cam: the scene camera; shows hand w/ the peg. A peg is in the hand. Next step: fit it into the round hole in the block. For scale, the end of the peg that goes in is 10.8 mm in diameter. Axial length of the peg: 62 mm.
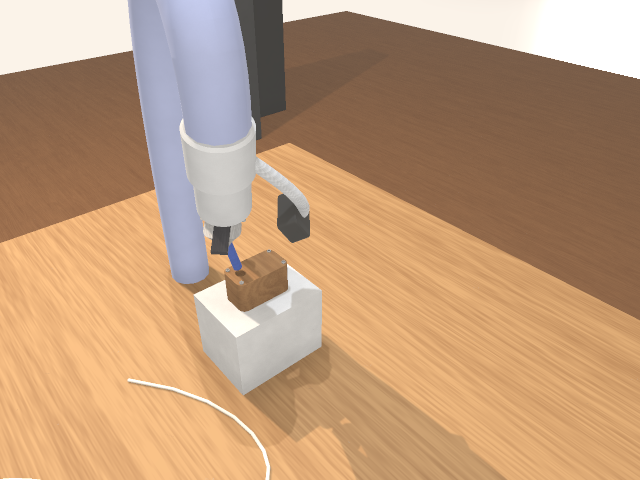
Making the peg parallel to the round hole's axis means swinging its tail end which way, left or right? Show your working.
Tip at (238, 268)
30 mm back along its center line: (229, 248)
If it were straight, that would be at (236, 247)
The difference has a component of 6.2 px left
At about 0.88 px/mm, that's 6.2 / 0.88 = 7.0 mm
Its tail end leans asin(7.0 / 30) = 13° that way, so its tip points right
Answer: Right
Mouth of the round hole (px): (240, 272)
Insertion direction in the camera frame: [0.00, 0.82, 0.57]
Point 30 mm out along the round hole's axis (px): (238, 252)
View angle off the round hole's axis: 52 deg
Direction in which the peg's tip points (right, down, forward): [0.23, 0.79, 0.56]
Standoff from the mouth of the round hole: 3.9 mm
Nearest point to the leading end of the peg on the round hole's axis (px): (240, 270)
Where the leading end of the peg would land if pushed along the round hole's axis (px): (238, 271)
